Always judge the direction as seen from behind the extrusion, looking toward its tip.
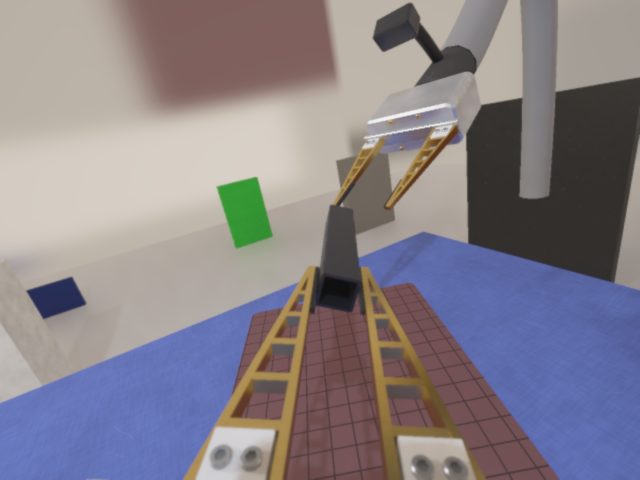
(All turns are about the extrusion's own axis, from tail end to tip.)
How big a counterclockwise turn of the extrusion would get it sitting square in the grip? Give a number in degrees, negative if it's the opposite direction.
+12
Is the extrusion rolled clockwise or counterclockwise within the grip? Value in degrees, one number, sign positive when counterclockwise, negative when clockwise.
-12
